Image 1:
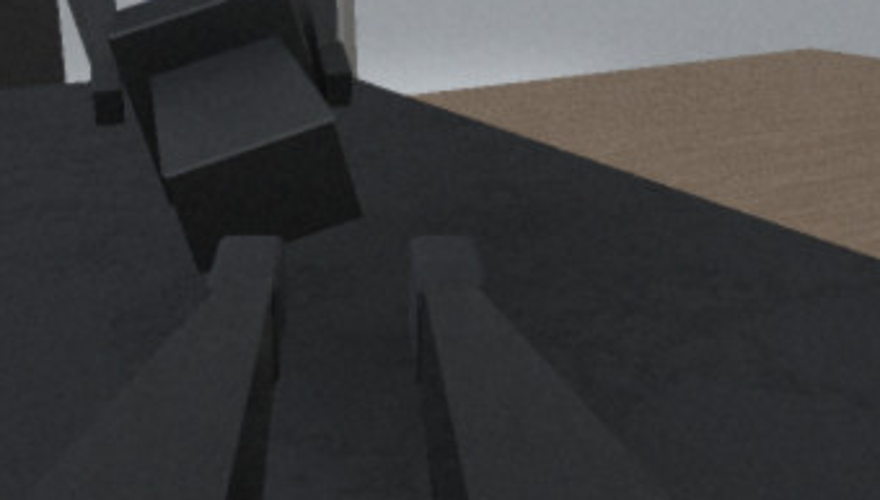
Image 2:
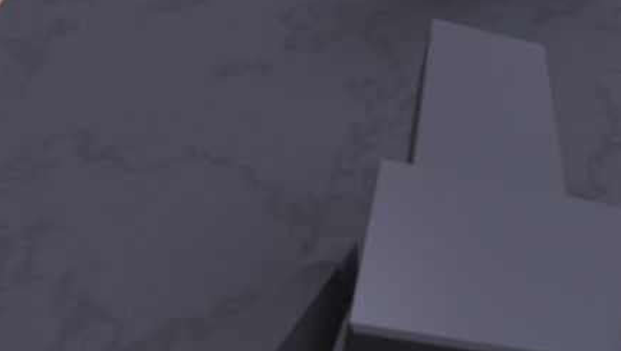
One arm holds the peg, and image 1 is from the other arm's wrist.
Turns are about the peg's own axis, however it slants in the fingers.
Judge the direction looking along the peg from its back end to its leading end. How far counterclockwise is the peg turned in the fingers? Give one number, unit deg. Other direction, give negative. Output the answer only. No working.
-15

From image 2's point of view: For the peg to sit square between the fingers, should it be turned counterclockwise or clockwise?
Counterclockwise

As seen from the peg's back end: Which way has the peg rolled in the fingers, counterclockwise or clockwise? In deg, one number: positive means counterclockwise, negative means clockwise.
-15

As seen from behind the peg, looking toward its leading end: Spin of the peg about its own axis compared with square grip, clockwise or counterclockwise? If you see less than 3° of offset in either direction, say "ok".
Clockwise
